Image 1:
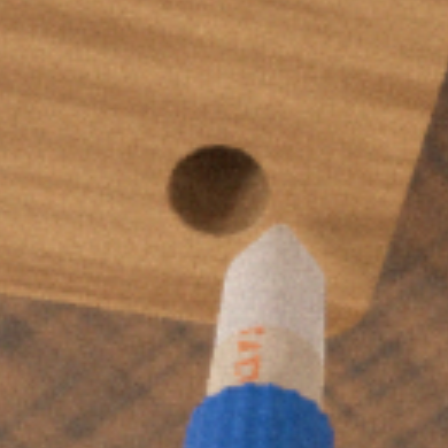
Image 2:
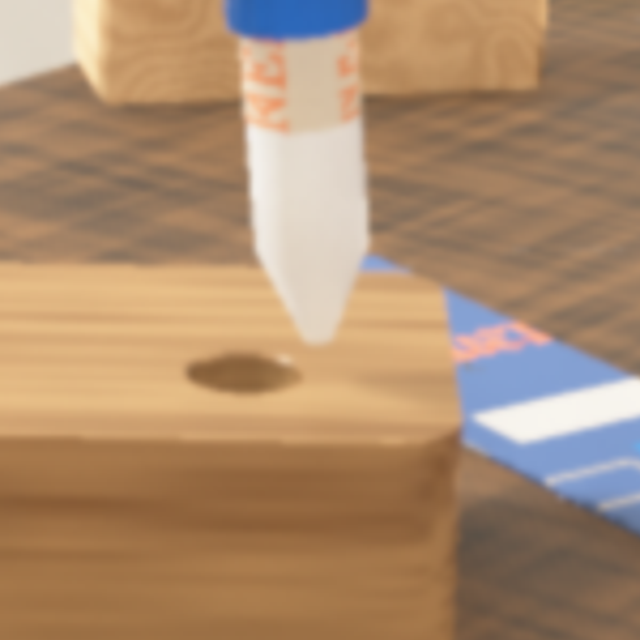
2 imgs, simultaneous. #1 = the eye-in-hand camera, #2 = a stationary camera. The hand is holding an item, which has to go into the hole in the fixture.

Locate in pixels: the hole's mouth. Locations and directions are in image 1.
(219, 193)
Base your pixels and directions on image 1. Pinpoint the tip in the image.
(280, 234)
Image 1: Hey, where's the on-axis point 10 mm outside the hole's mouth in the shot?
(220, 243)
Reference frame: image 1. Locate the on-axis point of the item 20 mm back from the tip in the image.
(269, 352)
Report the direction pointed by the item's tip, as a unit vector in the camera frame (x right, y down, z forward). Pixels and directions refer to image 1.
[0.04, -0.73, 0.68]
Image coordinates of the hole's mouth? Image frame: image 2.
(244, 372)
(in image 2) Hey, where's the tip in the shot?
(318, 338)
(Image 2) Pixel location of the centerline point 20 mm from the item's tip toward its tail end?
(305, 140)
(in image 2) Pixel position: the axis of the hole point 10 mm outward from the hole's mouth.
(246, 274)
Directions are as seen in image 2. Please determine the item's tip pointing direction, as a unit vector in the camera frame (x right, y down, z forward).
[0.09, 0.92, 0.39]
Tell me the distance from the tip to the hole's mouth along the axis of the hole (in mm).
4.1
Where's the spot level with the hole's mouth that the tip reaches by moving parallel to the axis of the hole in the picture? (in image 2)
(317, 378)
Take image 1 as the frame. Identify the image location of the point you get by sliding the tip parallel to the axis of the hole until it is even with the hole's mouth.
(279, 214)
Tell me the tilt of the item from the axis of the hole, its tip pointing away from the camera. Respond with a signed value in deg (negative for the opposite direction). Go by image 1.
-1
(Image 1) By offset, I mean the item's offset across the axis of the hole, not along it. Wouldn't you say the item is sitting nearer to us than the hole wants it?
No
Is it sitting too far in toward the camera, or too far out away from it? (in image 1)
Too far out away from it
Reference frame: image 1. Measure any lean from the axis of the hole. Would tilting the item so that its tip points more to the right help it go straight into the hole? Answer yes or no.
no
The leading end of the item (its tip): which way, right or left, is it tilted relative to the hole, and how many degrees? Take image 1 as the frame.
Right, 6°
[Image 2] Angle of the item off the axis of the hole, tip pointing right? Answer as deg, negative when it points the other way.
5
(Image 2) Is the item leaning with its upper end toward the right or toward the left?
Its upper end is leaning toward the left.
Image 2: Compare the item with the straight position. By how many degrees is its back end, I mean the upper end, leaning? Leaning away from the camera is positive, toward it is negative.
-3°
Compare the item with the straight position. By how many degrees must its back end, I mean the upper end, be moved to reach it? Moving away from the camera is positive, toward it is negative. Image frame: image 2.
+3°
